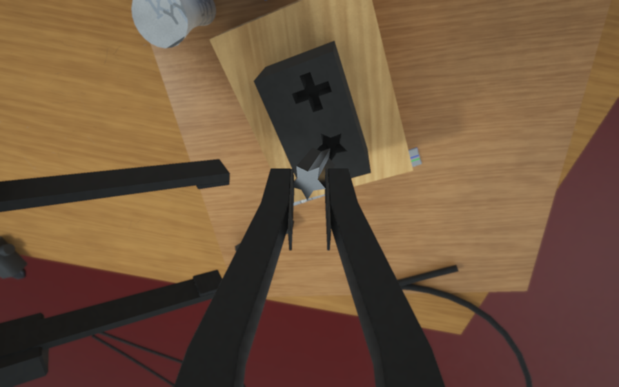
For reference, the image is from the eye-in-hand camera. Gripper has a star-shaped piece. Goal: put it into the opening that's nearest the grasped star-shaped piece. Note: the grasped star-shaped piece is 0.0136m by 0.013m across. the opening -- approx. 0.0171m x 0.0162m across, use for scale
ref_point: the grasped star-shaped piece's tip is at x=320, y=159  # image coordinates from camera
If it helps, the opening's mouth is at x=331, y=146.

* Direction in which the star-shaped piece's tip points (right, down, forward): [0.16, -0.30, 0.94]
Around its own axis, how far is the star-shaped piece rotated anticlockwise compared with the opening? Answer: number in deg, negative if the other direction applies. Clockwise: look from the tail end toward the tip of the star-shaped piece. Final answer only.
-2
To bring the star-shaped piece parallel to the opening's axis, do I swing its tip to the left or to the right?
Left
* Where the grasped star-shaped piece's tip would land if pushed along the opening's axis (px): x=323, y=139
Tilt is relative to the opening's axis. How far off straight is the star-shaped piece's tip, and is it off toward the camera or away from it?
14°, away from the camera
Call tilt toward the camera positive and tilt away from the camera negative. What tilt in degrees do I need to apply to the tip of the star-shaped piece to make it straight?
+14°
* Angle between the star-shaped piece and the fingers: 30°
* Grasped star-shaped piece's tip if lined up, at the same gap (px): x=329, y=167
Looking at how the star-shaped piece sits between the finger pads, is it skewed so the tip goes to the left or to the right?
Right
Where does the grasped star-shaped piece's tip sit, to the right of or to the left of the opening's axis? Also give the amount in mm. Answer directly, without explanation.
4.5 mm left
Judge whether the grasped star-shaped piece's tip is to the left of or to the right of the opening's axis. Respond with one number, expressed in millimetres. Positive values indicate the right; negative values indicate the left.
-4.5
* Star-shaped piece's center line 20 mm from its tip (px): x=314, y=169
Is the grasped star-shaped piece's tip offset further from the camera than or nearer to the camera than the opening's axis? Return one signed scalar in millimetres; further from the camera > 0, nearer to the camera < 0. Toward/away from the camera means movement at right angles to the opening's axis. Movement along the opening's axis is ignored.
-3.4
